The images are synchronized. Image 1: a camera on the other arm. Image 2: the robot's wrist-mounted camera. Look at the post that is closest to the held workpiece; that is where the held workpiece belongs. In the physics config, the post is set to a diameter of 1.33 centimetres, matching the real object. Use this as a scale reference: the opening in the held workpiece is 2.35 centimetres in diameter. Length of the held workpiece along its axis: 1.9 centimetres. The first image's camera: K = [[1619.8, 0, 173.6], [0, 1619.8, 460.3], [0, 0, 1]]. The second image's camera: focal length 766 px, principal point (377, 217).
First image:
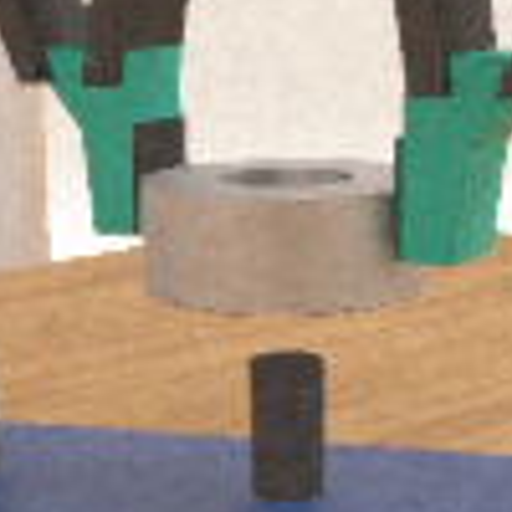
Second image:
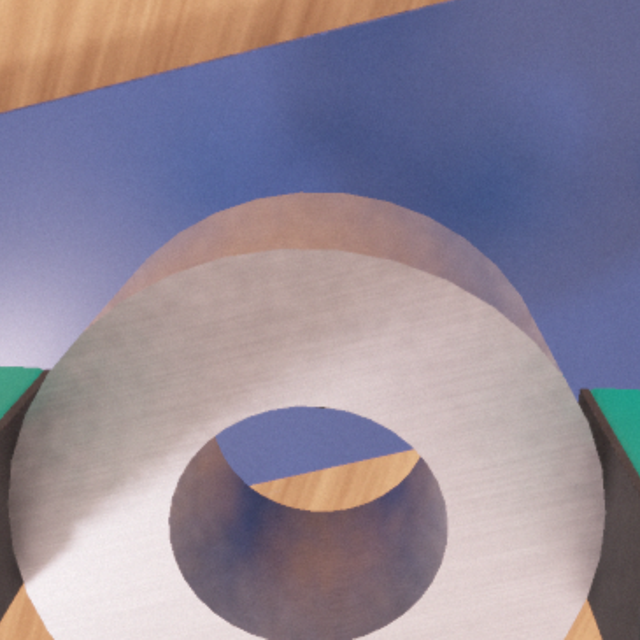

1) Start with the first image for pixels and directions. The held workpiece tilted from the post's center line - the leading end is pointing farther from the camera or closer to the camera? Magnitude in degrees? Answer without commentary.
0°
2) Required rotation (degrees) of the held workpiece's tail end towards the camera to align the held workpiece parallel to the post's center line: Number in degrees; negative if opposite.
0
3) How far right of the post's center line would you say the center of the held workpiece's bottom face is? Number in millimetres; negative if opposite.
0.0
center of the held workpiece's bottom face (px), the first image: (286, 284)
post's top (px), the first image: (286, 360)
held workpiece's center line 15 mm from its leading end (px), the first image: (285, 198)
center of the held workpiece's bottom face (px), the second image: (321, 417)
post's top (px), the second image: (327, 360)
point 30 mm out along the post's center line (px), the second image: (310, 514)
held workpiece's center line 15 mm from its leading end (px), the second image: (311, 504)
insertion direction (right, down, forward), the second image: [-0.01, -0.26, 0.96]
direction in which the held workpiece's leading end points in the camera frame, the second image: [-0.01, -0.26, 0.96]
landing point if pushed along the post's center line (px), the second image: (327, 360)
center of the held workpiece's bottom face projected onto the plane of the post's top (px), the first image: (286, 360)
